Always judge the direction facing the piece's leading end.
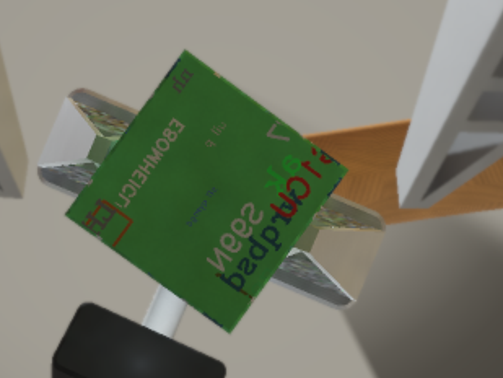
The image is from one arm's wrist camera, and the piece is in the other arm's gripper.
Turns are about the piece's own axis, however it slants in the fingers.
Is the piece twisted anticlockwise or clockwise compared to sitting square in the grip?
Clockwise

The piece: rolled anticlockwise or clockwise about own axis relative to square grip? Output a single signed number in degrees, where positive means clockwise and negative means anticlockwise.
+13

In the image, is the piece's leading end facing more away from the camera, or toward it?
Toward
